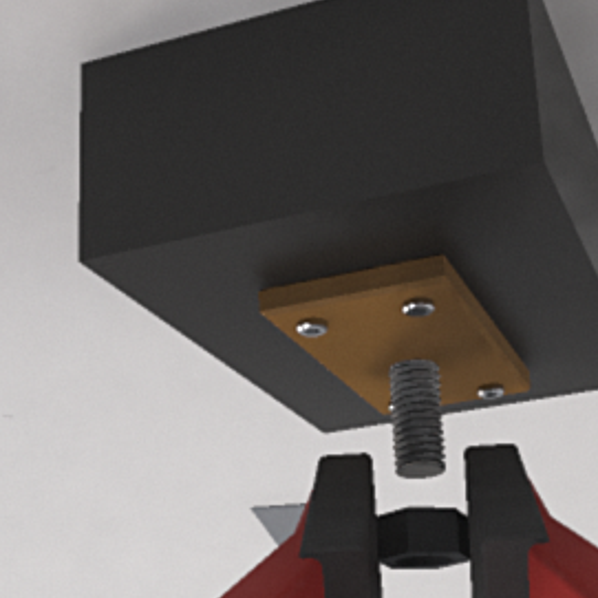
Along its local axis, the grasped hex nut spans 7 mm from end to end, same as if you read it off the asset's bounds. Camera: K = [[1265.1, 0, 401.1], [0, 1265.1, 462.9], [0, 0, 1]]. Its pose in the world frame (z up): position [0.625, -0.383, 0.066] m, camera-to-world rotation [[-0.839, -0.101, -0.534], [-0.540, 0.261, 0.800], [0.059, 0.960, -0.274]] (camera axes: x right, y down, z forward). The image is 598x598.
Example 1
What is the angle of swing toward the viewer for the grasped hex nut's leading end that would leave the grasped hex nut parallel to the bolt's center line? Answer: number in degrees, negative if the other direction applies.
-1.0
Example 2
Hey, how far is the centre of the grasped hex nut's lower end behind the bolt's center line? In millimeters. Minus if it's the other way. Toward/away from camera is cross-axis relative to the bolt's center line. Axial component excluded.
0
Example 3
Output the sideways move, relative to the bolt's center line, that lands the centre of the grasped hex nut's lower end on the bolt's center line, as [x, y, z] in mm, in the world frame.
[-0.1, -0.2, 0.0]
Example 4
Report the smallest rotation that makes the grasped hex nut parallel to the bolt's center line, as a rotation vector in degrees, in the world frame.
[2, 0, 0]
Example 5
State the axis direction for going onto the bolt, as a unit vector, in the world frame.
[0.00, 0.00, -1.00]
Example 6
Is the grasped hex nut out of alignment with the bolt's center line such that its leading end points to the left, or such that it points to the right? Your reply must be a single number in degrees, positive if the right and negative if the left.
1.2
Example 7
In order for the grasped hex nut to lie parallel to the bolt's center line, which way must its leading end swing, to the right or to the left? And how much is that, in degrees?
1.2° left
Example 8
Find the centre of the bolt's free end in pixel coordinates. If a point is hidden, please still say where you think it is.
(420, 472)
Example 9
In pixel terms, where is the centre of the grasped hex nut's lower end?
(422, 516)
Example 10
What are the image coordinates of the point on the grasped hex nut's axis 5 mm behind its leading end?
(423, 549)
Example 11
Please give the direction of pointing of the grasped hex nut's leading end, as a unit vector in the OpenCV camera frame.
[-0.04, -0.97, 0.26]
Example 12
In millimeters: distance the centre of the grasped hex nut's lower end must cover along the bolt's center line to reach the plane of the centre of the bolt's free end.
7 mm
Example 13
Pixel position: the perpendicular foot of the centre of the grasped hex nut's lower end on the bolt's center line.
(423, 516)
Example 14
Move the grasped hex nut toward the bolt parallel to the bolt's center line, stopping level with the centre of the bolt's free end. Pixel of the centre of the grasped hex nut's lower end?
(419, 472)
